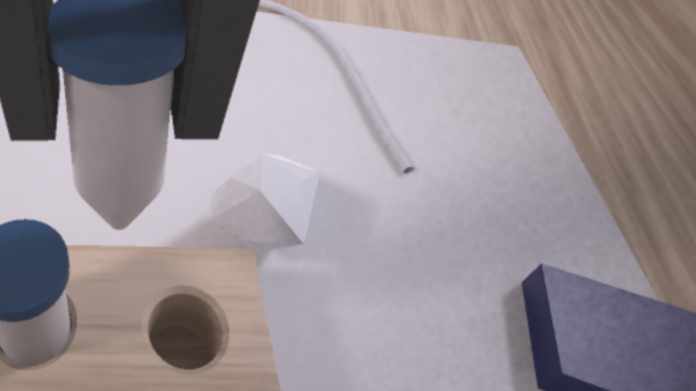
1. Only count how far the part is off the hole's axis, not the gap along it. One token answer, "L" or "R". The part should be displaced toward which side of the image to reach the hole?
R
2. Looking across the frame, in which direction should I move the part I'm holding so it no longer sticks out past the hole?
To the right.
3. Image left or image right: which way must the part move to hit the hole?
Image right
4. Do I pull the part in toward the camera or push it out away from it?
Pull it in toward the camera, 8.2 mm.
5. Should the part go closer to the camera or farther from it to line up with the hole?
Closer
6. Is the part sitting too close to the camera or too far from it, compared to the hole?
Too far
